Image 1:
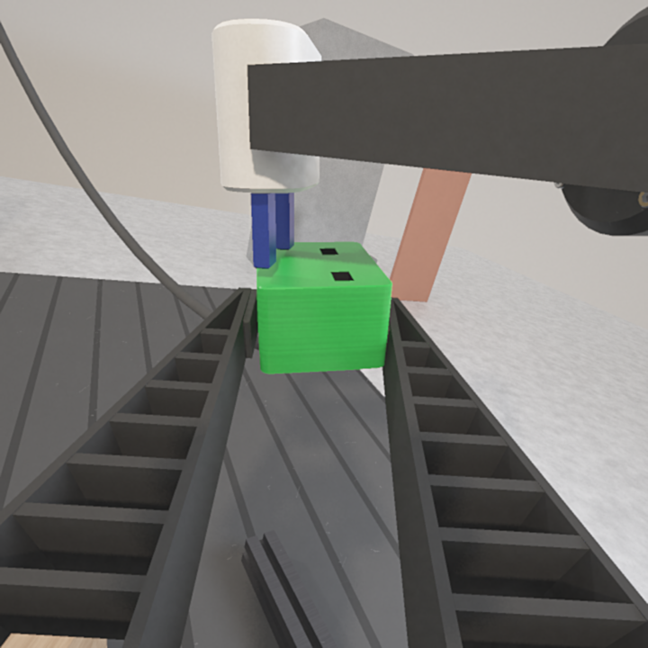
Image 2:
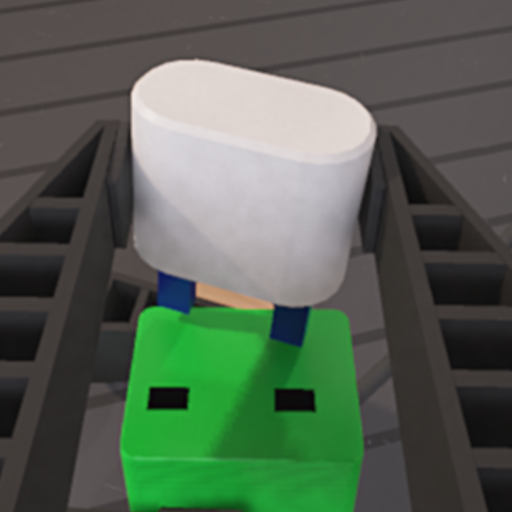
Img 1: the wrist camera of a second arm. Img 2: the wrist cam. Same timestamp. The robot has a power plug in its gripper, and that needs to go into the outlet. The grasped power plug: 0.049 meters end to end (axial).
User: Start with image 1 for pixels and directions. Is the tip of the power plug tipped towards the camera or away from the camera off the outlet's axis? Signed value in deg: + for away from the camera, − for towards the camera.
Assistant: -4

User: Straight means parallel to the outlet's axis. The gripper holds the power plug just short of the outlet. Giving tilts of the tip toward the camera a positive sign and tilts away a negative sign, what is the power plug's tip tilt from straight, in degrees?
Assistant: +4°

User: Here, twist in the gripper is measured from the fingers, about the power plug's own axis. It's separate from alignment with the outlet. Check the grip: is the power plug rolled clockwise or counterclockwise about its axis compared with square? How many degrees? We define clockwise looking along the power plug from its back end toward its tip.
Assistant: Clockwise, 16°

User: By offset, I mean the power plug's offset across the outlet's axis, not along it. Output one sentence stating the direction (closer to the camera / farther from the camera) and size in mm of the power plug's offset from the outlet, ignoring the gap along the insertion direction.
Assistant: The power plug is 2 mm closer to the camera.

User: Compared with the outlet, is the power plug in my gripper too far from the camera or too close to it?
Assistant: It's too close to the camera.

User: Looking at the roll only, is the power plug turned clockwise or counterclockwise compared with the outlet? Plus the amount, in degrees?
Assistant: Clockwise, 16°

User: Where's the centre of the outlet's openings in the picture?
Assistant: (334, 262)

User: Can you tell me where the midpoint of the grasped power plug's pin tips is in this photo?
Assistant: (276, 256)

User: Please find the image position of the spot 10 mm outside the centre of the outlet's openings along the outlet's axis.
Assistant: (336, 226)

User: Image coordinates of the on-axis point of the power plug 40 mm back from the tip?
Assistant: (272, 86)

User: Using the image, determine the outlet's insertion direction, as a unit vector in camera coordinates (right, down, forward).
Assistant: [-0.03, 0.90, 0.43]

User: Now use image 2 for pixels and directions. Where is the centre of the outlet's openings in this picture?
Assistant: (231, 399)

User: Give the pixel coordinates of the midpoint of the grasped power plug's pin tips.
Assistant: (231, 320)

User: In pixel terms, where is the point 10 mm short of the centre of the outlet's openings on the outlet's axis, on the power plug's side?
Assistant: (231, 362)

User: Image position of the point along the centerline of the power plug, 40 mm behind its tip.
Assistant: (248, 150)

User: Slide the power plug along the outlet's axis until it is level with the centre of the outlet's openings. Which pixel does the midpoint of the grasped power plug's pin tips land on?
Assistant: (231, 328)

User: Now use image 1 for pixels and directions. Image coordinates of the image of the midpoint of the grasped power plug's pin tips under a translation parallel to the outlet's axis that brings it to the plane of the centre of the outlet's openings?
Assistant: (276, 264)
